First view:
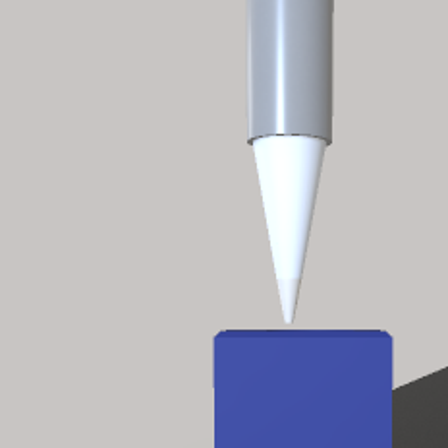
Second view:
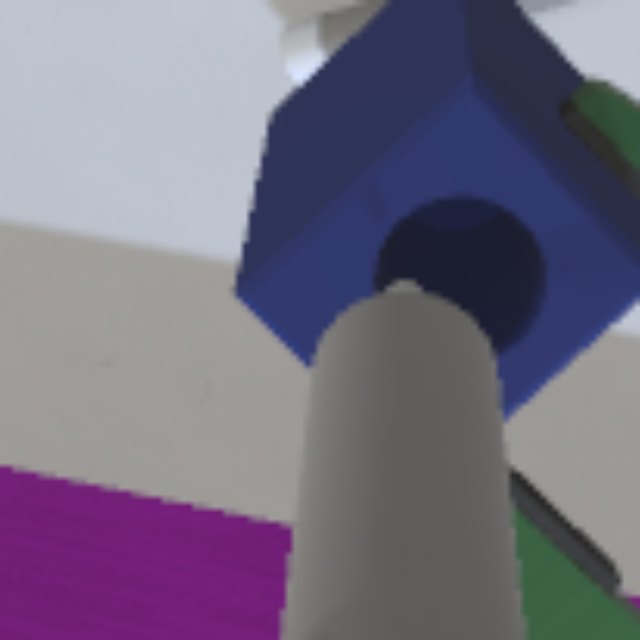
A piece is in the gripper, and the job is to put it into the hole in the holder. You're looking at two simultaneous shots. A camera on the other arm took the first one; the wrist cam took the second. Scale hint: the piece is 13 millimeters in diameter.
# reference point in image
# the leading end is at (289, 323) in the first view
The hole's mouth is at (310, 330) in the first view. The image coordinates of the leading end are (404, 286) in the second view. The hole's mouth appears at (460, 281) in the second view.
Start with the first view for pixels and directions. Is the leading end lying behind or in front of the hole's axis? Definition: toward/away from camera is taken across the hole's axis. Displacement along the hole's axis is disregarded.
behind
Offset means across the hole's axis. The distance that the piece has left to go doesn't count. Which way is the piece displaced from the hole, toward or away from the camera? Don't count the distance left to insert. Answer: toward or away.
away
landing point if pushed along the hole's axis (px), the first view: (289, 329)
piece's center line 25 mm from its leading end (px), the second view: (404, 374)
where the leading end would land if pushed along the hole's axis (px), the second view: (404, 283)
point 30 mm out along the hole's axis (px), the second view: (468, 391)
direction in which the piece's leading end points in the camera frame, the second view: [-0.02, -0.31, 0.95]
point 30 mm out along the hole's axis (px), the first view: (310, 124)
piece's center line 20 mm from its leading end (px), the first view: (289, 190)
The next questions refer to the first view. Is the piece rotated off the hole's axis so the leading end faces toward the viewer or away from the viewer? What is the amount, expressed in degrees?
0°
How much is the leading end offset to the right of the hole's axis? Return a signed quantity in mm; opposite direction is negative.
-3.3
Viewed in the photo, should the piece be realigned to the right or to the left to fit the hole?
Right
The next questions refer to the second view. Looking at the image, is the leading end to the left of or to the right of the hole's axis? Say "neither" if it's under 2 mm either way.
left
